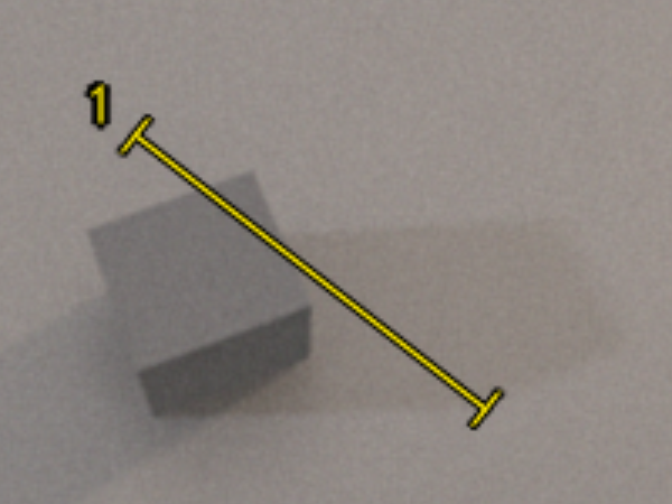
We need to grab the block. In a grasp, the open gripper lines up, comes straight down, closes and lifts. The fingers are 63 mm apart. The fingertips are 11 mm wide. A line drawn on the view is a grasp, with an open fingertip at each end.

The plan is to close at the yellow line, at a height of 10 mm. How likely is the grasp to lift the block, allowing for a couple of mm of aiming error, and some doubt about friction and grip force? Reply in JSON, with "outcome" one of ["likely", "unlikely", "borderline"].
{"outcome": "unlikely"}
